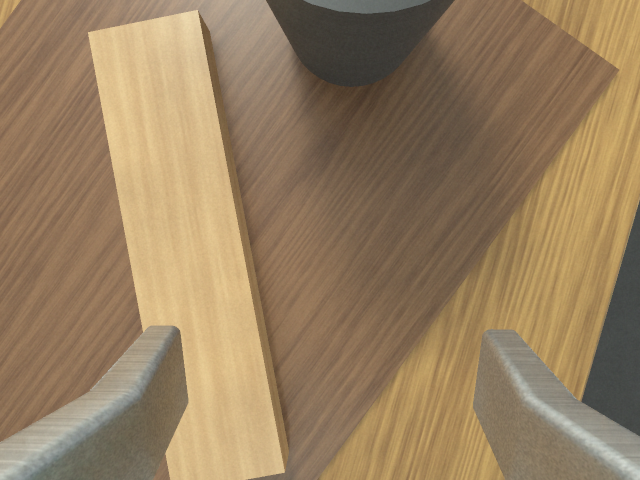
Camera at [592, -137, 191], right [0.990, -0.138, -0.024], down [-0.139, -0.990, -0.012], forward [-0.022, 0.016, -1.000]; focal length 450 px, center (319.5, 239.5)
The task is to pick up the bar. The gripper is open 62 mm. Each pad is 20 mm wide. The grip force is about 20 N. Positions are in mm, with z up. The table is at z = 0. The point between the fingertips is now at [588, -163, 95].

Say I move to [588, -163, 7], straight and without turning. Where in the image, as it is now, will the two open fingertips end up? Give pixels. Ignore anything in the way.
[254, 309] and [406, 310]

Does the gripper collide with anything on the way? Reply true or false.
true

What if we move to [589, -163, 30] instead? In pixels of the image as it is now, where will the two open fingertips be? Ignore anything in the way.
[245, 318] and [418, 320]

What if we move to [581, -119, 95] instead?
[123, 167] and [412, 168]
